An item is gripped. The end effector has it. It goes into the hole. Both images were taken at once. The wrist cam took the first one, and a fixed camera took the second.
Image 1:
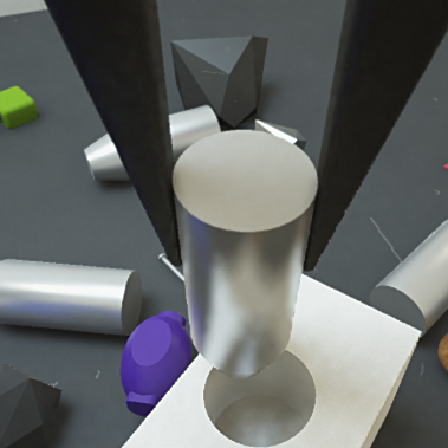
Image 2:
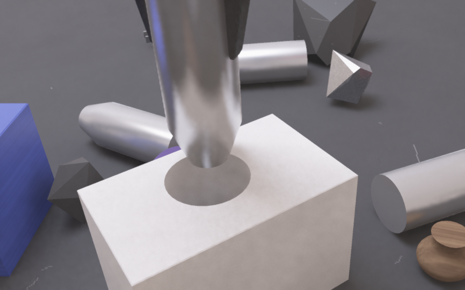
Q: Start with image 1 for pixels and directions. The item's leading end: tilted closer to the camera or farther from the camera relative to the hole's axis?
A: Farther

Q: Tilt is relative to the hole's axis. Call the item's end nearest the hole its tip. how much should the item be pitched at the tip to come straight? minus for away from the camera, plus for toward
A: +4°

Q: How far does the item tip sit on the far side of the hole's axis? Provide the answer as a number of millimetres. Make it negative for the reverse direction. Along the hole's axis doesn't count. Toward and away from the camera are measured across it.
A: 14

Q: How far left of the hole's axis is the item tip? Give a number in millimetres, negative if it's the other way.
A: 6

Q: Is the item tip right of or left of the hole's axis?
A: Left

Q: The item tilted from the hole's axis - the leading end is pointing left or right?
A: Left

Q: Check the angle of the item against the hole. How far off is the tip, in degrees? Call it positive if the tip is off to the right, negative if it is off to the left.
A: -2°
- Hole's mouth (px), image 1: x=259, y=392
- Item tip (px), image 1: x=240, y=353
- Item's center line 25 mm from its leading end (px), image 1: x=241, y=314
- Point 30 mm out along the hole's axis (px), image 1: x=260, y=340
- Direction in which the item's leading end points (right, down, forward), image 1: [-0.05, 0.61, 0.79]
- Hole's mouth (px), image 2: x=207, y=177
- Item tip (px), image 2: x=208, y=154
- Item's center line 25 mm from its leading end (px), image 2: x=203, y=107
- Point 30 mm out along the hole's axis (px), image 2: x=199, y=115
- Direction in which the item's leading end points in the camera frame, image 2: [0.06, 0.77, 0.63]
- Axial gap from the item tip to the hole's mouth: 1 mm
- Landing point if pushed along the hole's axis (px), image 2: x=208, y=155
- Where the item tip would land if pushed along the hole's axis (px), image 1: x=240, y=355

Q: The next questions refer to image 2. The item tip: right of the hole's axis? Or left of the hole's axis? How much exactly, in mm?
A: 2 mm right

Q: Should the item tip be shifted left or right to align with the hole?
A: Left
